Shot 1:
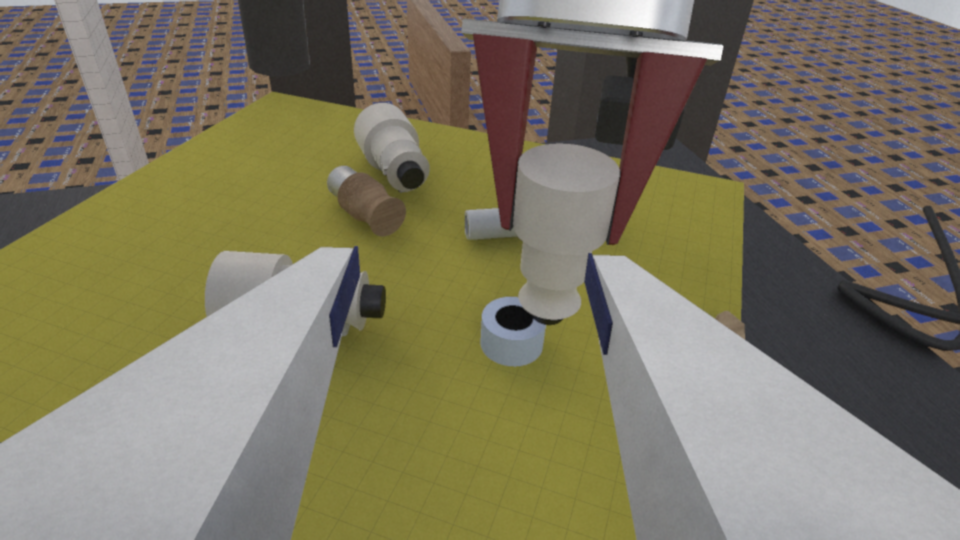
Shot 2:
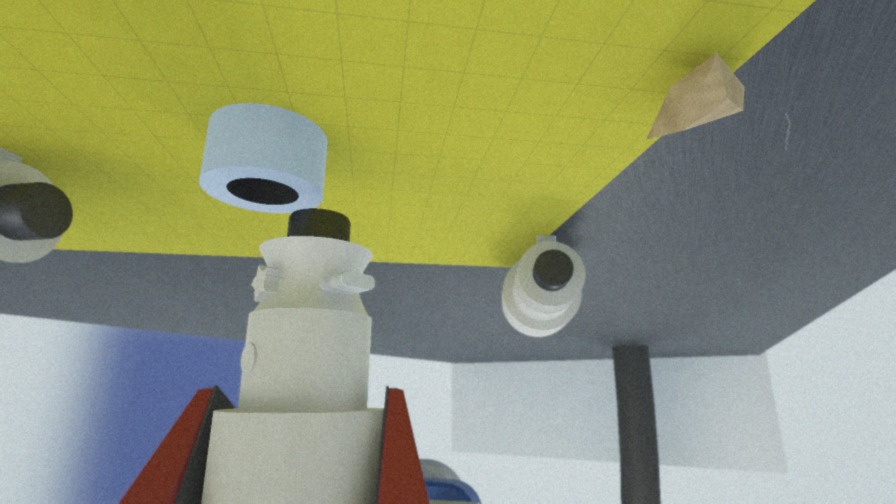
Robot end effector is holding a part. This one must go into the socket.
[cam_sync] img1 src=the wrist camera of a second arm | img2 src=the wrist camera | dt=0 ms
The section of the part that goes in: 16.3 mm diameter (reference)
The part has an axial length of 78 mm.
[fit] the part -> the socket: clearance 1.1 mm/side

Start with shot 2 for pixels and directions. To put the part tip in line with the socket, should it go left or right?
left
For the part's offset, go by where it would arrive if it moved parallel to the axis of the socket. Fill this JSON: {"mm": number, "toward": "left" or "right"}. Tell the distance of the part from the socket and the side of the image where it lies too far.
{"mm": 15.3, "toward": "right"}
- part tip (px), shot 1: [547, 314]
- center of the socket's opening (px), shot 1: [514, 317]
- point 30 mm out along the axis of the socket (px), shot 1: [519, 268]
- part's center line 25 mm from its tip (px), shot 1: [553, 272]
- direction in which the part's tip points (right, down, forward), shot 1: [-0.04, 0.79, 0.61]
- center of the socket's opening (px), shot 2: [263, 192]
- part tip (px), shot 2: [320, 218]
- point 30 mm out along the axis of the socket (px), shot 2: [250, 301]
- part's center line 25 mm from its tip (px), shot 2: [312, 310]
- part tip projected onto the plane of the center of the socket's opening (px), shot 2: [322, 194]
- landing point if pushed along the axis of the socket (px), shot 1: [545, 325]
